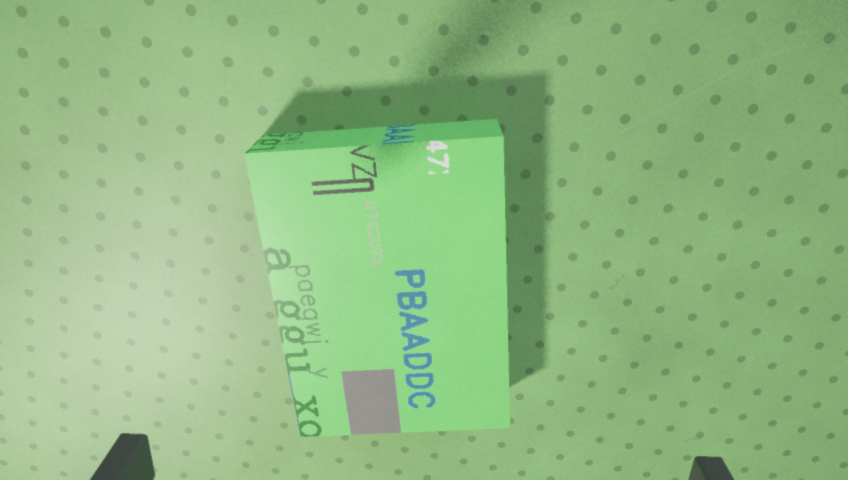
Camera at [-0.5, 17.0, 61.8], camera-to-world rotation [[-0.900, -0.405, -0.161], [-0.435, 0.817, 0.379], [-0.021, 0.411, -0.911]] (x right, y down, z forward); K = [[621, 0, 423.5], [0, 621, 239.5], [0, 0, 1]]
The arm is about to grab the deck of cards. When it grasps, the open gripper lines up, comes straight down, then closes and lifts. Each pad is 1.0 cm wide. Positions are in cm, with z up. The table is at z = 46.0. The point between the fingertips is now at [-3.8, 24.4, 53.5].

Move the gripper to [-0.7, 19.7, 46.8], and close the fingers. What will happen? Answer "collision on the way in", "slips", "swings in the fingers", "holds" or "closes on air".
closes on air

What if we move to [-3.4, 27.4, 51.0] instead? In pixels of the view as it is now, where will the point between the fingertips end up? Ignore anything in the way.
[349, 468]

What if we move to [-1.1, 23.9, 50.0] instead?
[321, 289]
